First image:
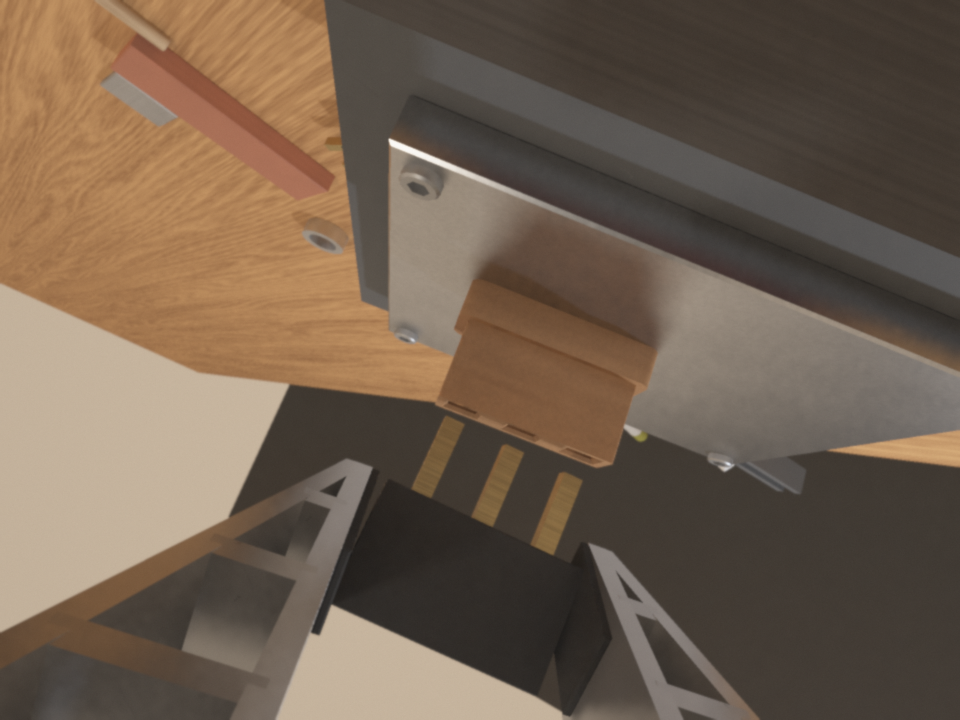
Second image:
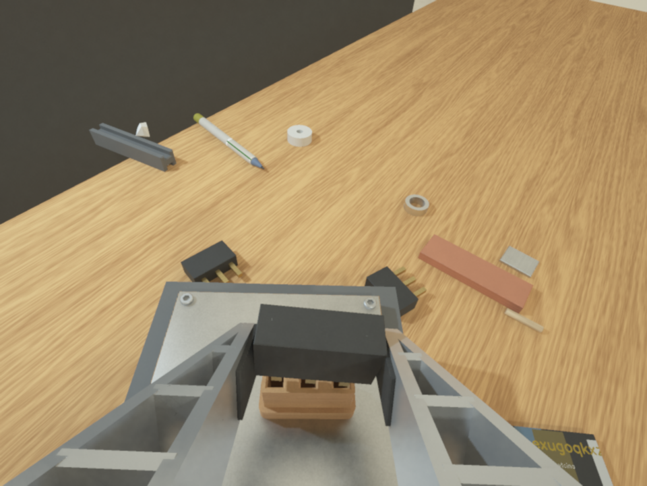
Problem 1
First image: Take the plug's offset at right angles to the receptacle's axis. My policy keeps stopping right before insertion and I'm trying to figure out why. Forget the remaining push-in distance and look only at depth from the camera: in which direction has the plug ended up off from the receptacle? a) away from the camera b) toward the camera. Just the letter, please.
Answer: b

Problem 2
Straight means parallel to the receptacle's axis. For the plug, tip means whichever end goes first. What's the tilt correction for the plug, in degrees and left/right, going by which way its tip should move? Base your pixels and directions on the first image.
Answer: 4° left
